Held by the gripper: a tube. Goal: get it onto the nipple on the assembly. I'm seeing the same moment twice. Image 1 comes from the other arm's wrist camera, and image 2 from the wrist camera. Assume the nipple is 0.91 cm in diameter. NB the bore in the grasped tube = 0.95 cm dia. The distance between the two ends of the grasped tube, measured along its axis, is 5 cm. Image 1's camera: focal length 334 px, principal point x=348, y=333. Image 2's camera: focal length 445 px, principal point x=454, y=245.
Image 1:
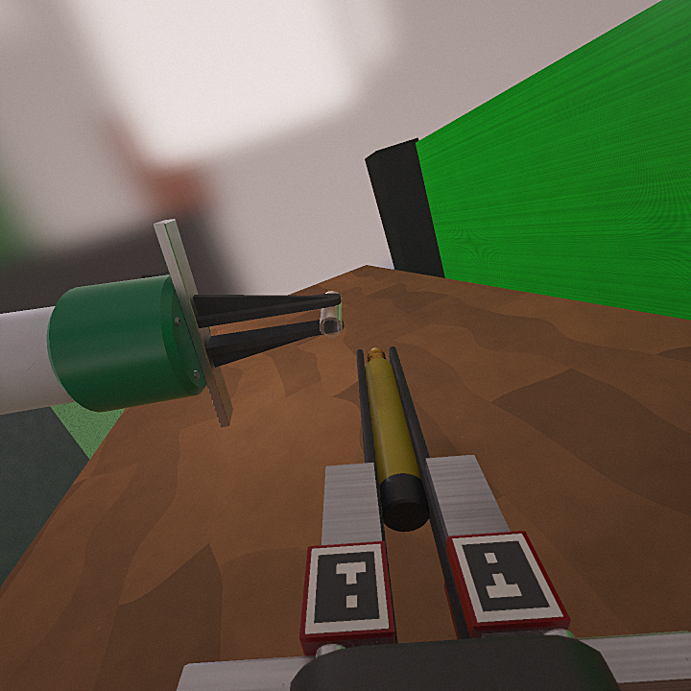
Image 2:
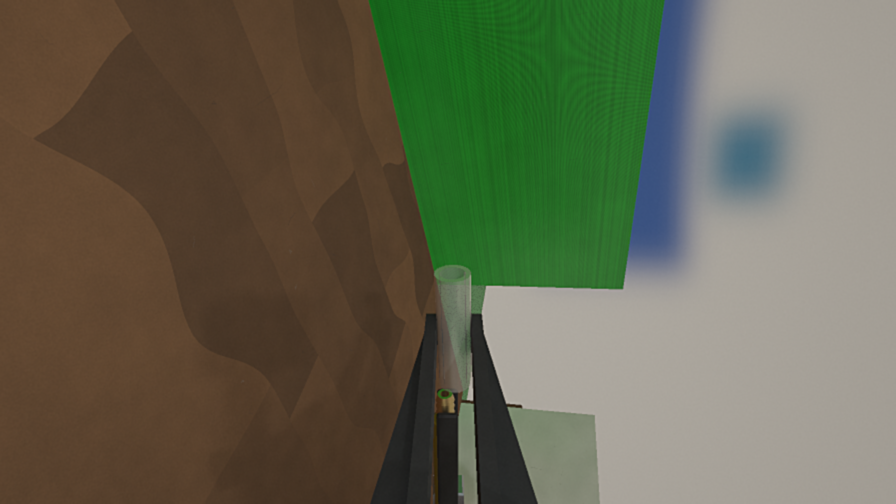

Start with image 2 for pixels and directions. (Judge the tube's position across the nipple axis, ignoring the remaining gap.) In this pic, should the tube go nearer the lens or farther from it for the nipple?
Farther
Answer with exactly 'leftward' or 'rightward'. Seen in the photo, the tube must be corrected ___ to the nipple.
leftward
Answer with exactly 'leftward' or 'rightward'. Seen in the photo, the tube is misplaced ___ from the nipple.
rightward
